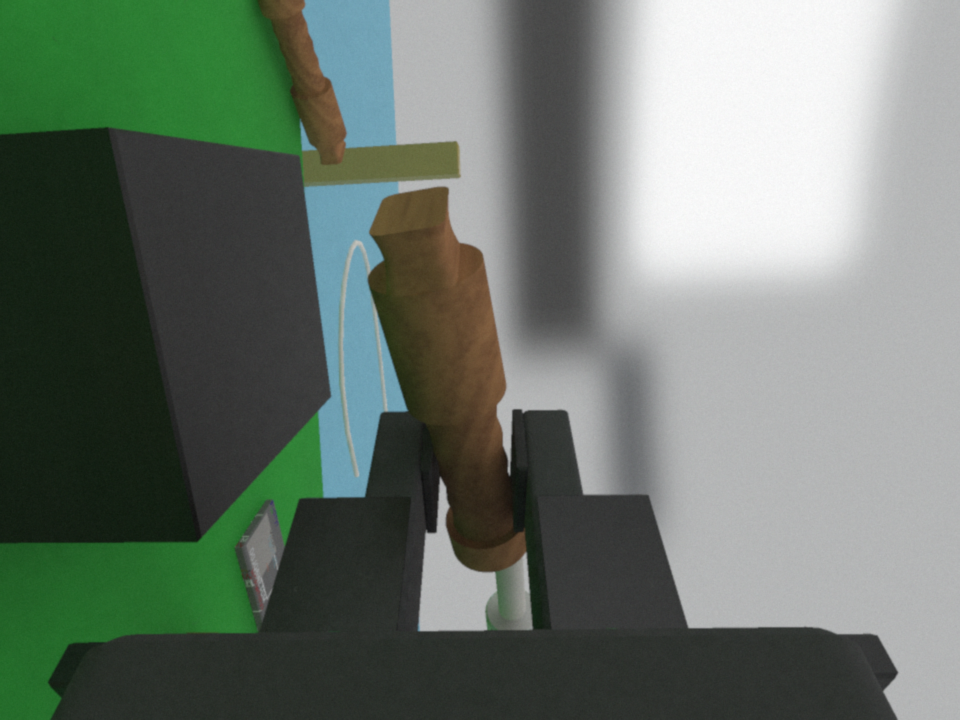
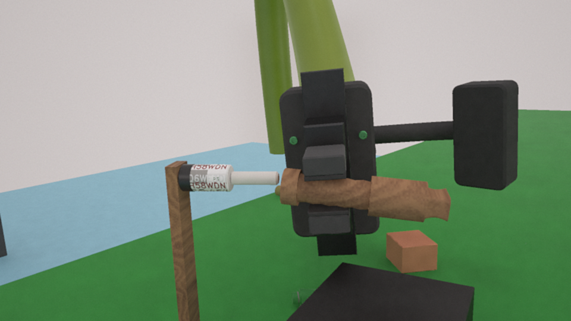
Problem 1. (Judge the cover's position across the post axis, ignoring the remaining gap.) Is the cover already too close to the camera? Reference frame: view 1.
No

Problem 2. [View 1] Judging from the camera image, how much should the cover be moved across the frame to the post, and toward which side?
4 mm toward the right

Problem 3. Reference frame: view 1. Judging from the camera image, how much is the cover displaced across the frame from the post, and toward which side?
4 mm toward the left

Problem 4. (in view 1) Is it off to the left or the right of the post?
left

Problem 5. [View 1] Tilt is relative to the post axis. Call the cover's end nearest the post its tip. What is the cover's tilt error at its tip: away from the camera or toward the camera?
The tip is off by 2° toward the camera.

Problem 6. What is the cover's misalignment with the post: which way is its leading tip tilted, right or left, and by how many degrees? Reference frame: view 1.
Right, 5 degrees

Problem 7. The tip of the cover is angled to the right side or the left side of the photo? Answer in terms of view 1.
It is angled to the right side.
